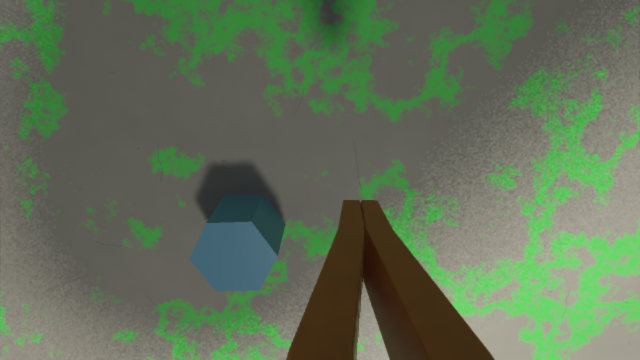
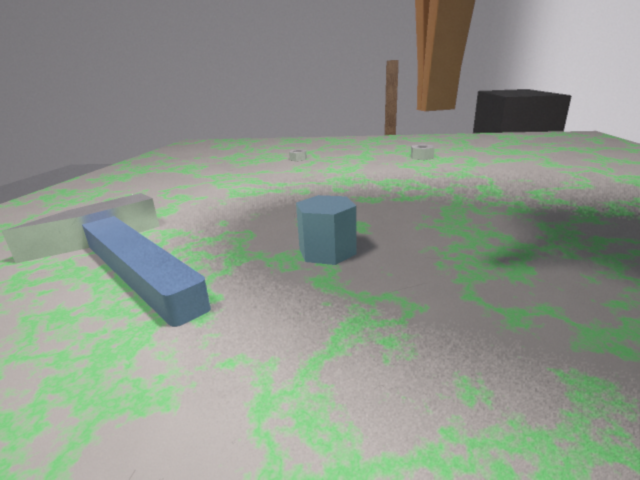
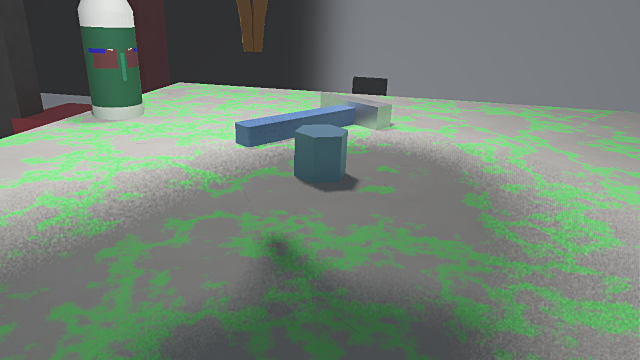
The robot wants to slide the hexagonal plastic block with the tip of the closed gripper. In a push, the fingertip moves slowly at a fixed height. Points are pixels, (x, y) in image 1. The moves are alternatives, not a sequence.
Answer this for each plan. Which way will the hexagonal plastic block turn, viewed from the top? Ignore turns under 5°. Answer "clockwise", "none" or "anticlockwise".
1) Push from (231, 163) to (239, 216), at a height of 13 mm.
none
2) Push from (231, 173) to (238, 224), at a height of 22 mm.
none
